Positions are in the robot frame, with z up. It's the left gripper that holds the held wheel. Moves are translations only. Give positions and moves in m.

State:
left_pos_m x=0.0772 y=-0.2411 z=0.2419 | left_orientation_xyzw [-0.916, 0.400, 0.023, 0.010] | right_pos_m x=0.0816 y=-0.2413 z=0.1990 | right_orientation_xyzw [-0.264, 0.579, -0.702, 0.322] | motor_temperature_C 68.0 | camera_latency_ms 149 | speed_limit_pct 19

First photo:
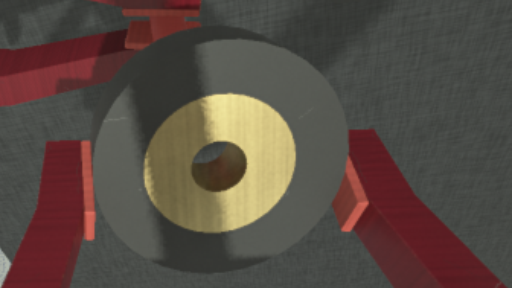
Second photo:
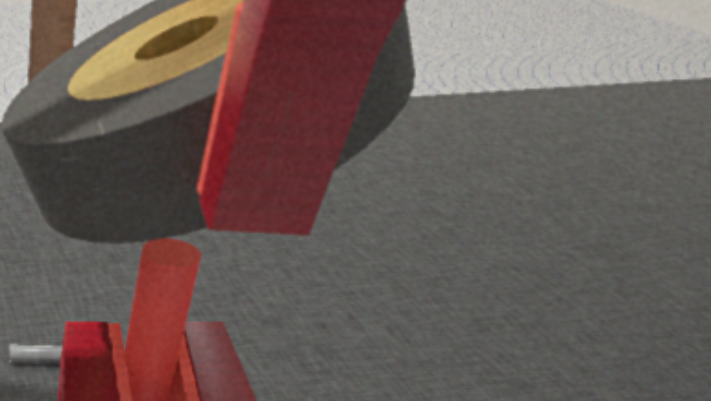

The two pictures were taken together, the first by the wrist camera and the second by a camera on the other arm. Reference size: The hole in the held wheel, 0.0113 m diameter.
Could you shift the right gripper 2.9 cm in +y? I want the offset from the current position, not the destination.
x=0.0000 y=0.0290 z=0.0000
